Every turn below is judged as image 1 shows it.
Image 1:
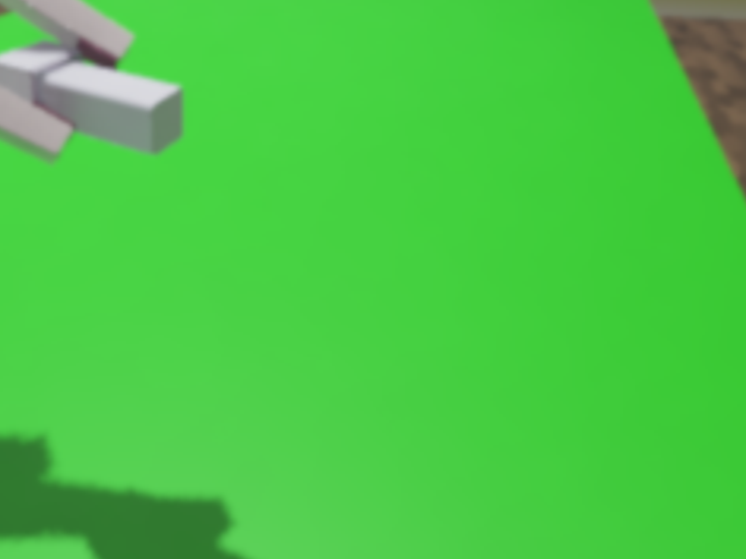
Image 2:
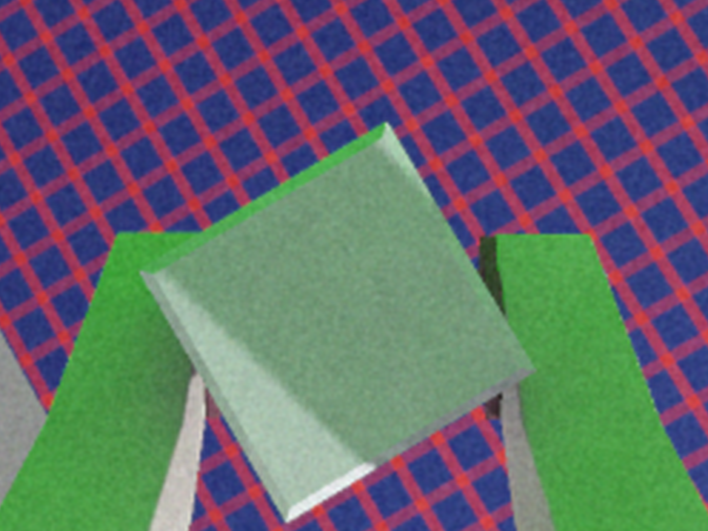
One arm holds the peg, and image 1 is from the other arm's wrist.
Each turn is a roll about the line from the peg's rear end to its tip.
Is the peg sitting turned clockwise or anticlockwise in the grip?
clockwise

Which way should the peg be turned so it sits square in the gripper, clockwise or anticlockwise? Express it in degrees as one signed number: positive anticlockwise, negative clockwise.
31

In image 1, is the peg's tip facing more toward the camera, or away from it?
toward

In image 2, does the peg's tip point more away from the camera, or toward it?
away
